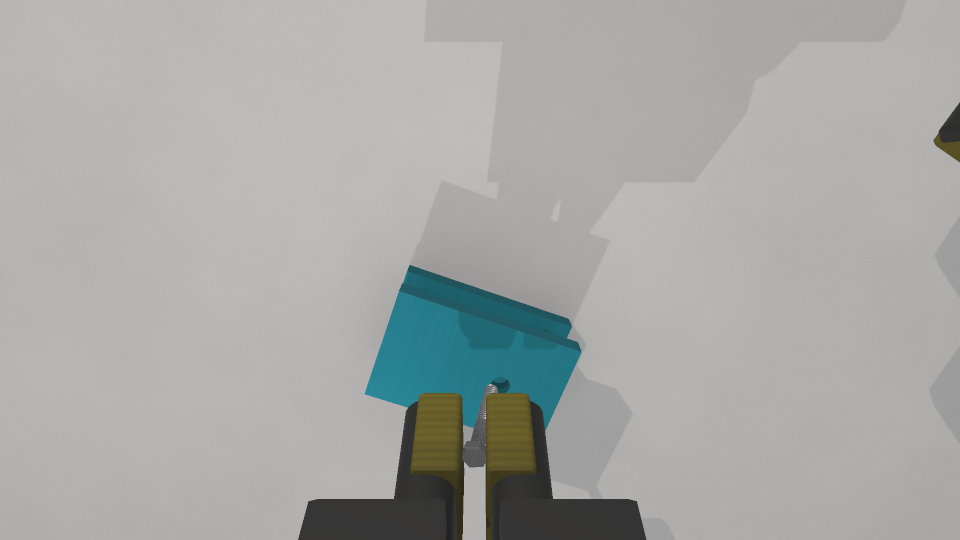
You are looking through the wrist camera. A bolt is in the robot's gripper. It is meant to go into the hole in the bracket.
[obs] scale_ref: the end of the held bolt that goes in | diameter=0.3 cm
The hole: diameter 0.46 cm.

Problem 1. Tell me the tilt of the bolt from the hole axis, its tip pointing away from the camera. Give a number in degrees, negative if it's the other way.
-3.6
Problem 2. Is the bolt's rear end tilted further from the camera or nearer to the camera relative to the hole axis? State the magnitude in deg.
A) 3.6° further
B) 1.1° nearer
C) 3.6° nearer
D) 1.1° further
A
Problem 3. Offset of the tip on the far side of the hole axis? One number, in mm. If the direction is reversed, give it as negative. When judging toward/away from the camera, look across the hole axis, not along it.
-3.3
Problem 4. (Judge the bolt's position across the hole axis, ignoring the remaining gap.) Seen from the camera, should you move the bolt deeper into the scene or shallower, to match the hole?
Deeper
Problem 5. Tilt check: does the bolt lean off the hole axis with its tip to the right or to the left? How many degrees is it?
right, 9.8°
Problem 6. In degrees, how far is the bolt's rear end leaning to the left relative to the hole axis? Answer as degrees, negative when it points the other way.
+9.8
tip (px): (491, 389)
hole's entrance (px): (500, 385)
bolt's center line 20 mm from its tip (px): (476, 449)
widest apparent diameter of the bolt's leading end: 13 px
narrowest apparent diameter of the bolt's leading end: 11 px
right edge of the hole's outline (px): (509, 385)
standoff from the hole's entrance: 7.3 mm
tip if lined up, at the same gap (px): (501, 402)
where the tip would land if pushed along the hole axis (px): (491, 373)
